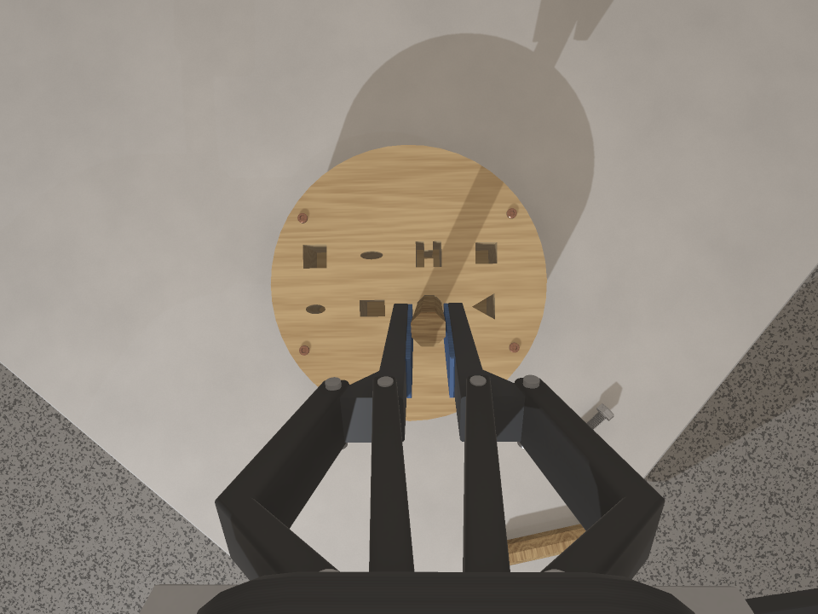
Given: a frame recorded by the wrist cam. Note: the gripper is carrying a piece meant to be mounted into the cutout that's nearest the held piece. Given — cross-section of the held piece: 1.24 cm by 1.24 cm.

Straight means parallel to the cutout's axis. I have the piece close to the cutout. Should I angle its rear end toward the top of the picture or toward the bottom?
Top
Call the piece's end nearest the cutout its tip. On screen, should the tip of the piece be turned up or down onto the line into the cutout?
down
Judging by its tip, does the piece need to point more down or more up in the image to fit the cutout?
down
